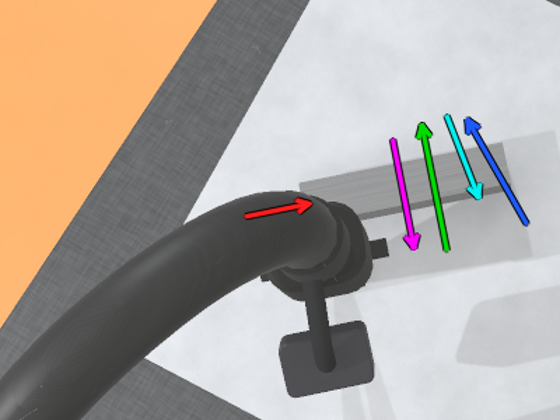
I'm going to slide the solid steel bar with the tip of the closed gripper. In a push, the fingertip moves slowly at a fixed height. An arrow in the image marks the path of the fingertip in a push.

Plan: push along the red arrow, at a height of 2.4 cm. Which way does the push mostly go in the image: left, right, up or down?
right

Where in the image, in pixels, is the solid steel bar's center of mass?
[406, 186]

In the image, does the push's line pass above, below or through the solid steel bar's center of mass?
Through it

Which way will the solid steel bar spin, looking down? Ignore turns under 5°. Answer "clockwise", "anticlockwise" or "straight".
straight
